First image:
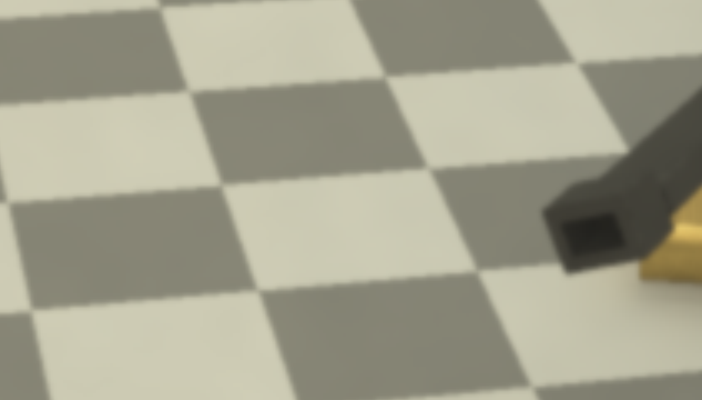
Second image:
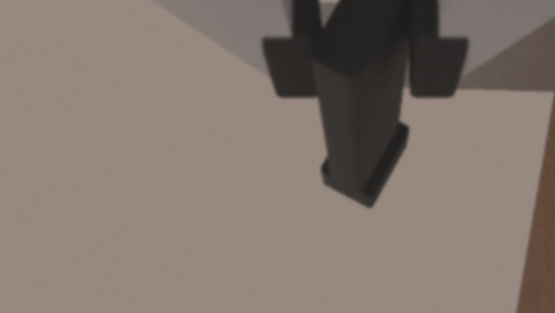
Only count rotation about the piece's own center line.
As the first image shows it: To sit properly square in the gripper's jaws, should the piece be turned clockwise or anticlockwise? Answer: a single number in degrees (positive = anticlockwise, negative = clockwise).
-28.5

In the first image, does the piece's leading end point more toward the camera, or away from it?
toward

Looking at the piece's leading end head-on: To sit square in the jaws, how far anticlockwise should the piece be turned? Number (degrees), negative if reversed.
-28.5

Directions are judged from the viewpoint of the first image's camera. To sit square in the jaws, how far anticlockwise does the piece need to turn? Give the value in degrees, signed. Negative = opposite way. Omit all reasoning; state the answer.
-28.5

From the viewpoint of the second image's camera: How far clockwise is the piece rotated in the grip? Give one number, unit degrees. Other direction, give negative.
28.5
